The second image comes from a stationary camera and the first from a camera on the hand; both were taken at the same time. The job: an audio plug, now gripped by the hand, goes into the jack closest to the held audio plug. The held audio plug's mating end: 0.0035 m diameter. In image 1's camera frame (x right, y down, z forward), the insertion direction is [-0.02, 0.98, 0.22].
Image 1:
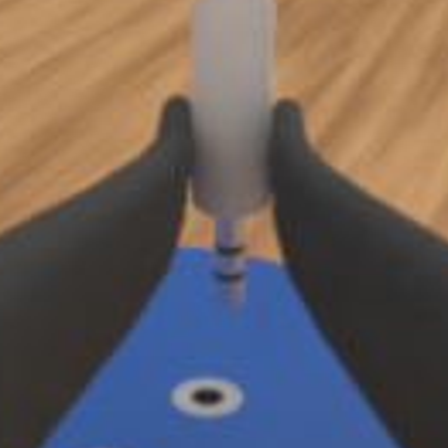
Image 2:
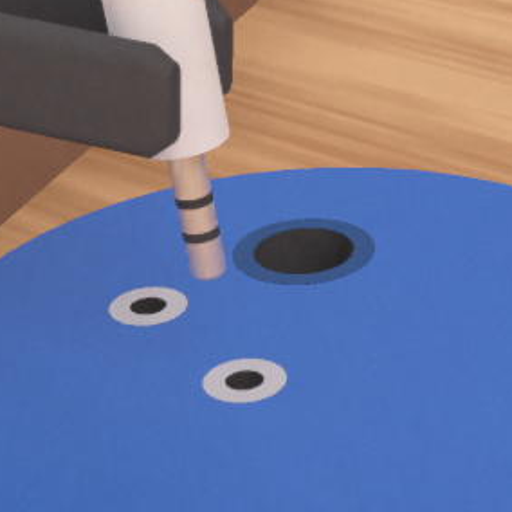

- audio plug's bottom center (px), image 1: (228, 305)
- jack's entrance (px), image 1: (207, 397)
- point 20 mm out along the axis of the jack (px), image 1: (210, 243)
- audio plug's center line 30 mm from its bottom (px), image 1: (232, 70)
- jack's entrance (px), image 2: (244, 380)
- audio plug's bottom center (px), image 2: (209, 275)
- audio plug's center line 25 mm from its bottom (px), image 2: (158, 27)
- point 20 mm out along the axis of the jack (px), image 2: (227, 199)
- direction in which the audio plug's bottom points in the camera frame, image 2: [0.15, 0.88, 0.45]
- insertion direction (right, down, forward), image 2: [0.05, 0.87, 0.50]
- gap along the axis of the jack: 13 mm
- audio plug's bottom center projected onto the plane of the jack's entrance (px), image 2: (221, 390)
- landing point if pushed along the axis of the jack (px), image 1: (226, 404)

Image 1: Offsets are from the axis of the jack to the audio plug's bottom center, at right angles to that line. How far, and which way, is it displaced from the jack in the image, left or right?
2 mm right

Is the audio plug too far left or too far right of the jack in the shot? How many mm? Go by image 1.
Right, 2 mm

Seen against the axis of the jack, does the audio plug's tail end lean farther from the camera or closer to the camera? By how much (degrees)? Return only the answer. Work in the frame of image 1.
closer, 6 degrees

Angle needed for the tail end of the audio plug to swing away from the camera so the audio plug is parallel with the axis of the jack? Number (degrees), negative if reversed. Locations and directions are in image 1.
6

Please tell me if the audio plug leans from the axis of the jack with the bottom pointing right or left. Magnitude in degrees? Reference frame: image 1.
0 degrees

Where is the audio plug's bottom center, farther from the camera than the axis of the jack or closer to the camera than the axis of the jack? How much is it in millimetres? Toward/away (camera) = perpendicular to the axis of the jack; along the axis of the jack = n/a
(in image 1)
closer, 2 mm

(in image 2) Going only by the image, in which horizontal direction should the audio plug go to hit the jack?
Rightward

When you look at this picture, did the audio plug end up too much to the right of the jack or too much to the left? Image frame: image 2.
left

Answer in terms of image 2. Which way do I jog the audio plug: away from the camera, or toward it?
away
